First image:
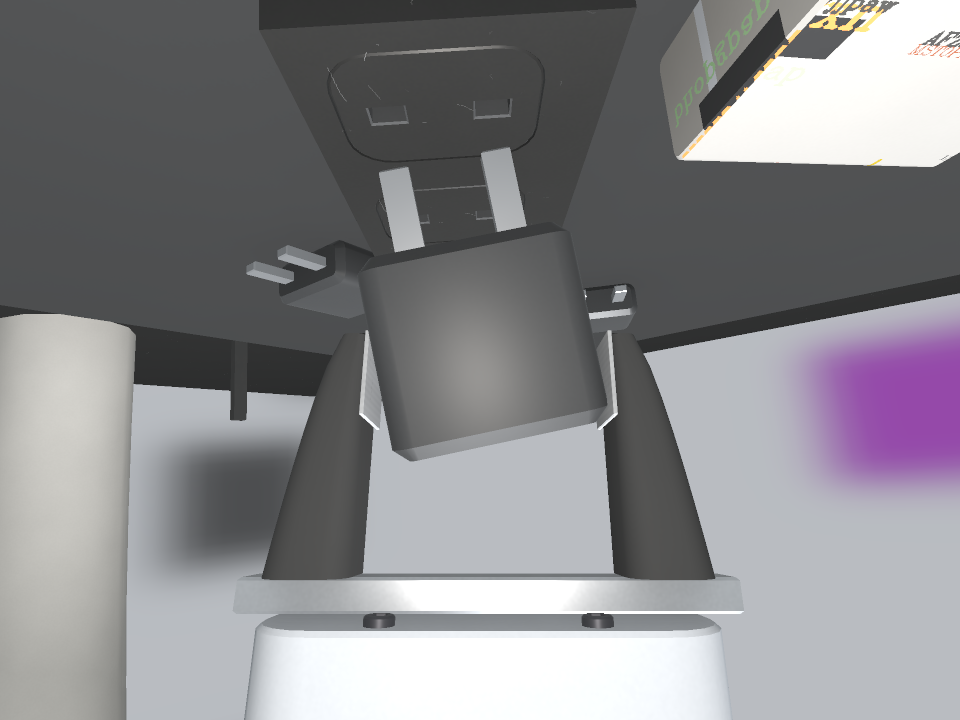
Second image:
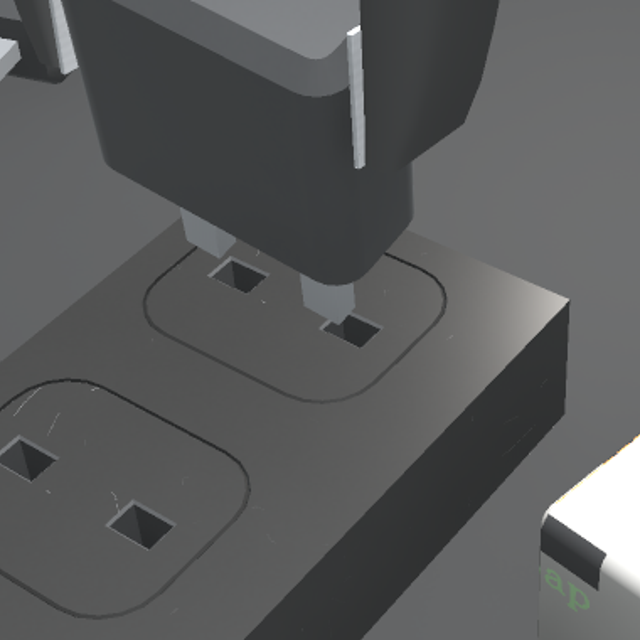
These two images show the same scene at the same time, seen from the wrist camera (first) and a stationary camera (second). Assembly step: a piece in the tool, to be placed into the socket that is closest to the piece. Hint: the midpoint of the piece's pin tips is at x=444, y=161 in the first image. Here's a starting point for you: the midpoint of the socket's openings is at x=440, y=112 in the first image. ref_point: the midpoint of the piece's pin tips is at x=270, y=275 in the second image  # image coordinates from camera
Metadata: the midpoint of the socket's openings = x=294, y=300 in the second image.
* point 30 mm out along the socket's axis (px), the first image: x=450, y=245
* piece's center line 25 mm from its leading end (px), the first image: x=468, y=274
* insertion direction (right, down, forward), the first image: [-0.08, -0.98, 0.20]
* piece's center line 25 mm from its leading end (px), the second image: x=252, y=163
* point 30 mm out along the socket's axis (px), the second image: x=277, y=141
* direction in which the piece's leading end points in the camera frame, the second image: [0.04, 0.55, 0.84]
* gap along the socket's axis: 8.5 mm
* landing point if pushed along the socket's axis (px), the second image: x=274, y=317
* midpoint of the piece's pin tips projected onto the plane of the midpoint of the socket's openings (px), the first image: x=442, y=126
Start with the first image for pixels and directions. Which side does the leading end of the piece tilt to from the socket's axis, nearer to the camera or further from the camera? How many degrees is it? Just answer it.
9.5 degrees nearer
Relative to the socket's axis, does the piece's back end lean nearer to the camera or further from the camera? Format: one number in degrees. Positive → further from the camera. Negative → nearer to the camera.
9.5
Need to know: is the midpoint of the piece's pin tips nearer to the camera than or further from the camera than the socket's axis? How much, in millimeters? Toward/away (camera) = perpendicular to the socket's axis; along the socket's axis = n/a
4.7 mm further
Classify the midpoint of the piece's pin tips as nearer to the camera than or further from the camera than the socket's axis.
further
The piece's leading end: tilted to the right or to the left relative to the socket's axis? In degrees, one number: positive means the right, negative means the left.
-7.4
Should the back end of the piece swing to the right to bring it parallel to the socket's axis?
no
